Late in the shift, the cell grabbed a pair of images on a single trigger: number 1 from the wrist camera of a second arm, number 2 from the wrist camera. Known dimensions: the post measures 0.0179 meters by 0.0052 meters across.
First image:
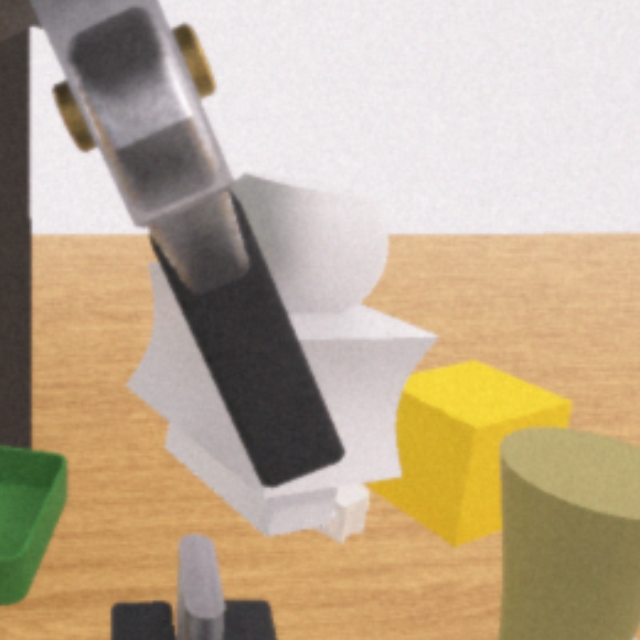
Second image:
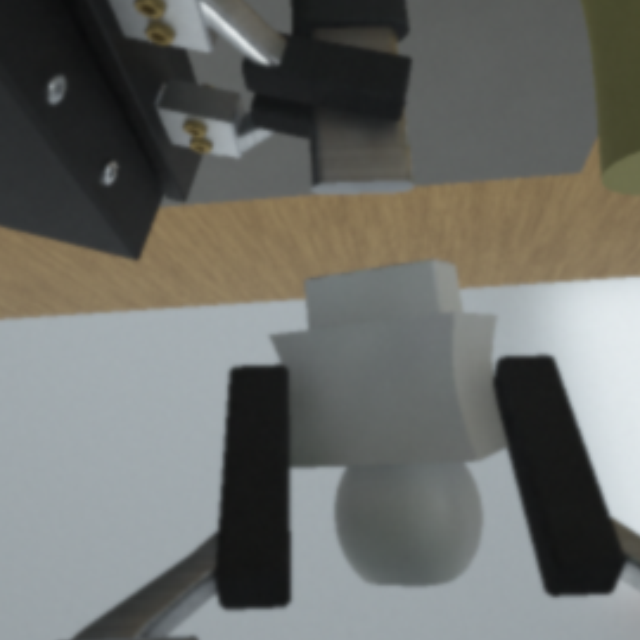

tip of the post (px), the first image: (200, 572)
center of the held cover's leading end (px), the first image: (241, 484)
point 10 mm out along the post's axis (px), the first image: (203, 510)
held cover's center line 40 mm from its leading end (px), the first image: (303, 198)
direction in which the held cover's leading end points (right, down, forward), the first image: [-0.16, 0.96, 0.22]
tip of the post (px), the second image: (362, 188)
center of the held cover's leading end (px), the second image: (379, 271)
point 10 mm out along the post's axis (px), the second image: (367, 245)
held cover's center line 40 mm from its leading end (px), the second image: (414, 557)
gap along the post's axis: 12.8 mm
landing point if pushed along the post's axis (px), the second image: (372, 198)
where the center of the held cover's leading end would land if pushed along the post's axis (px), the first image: (236, 563)
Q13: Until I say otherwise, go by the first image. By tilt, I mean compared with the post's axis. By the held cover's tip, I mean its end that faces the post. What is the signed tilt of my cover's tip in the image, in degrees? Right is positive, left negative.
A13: -8°
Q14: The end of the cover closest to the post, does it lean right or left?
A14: It leans left.
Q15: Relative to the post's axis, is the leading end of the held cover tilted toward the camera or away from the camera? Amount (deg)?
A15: toward, 4°
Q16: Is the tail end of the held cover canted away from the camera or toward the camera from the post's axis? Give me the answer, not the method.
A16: away
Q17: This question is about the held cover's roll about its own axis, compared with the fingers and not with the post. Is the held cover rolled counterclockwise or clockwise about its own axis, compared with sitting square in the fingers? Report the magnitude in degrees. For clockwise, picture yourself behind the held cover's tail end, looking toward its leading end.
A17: counterclockwise, 29°
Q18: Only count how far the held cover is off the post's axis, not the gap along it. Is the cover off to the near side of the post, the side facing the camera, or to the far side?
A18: far
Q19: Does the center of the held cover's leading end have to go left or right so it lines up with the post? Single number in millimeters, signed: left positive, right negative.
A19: +5.0
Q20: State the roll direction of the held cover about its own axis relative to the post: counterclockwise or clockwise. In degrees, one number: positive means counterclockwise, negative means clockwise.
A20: +29
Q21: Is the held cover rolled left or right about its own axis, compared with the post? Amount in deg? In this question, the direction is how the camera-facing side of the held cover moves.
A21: right, 29°
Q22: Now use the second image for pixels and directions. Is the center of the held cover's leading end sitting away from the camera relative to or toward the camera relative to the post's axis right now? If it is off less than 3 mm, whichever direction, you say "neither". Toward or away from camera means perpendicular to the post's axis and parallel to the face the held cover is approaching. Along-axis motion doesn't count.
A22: away
